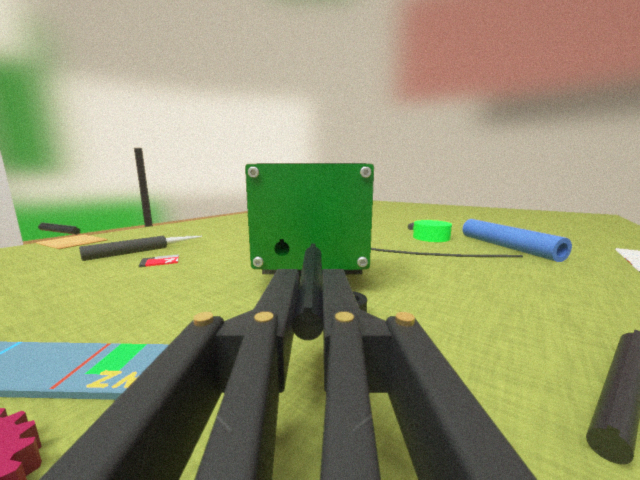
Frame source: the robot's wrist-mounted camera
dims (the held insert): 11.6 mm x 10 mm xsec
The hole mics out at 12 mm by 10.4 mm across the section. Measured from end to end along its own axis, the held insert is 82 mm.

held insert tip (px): (313, 254)
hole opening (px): (281, 248)
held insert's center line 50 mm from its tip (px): (310, 286)
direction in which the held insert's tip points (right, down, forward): [0.00, -0.23, 0.97]
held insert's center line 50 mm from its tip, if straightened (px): (310, 286)
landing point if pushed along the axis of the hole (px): (313, 245)
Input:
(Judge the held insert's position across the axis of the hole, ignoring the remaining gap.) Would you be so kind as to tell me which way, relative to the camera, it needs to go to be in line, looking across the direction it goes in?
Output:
Away from the camera
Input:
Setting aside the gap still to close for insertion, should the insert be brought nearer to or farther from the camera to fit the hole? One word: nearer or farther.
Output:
farther
